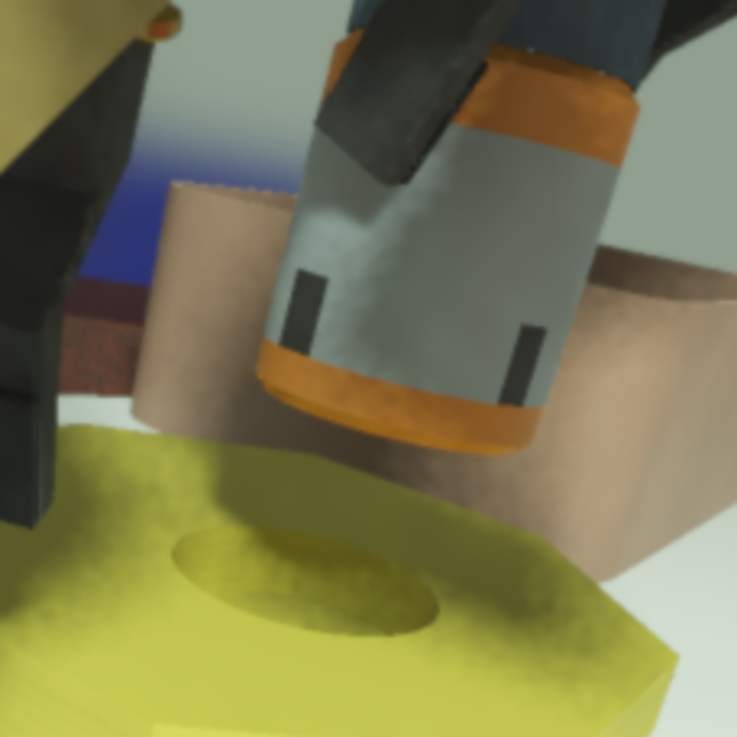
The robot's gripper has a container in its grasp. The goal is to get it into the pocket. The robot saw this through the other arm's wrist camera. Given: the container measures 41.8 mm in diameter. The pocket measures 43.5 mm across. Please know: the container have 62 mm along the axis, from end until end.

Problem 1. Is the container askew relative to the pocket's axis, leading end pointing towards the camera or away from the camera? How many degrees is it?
Towards, 3°
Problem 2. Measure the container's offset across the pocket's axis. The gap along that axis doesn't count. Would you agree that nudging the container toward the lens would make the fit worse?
Yes
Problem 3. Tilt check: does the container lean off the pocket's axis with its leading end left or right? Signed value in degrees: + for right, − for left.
-2
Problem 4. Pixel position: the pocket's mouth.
[304, 576]
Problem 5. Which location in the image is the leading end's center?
[389, 415]
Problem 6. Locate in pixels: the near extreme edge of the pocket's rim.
[290, 626]
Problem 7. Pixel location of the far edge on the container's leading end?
[391, 396]
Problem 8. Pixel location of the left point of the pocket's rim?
[174, 544]
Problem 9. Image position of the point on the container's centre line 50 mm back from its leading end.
[489, 60]
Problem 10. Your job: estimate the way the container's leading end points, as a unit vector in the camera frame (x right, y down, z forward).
[-0.21, 0.93, 0.30]
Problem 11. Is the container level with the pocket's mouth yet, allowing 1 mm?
No
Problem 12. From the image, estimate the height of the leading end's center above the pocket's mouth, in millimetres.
29.2 mm
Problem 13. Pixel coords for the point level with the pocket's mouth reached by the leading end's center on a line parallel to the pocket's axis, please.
[344, 594]
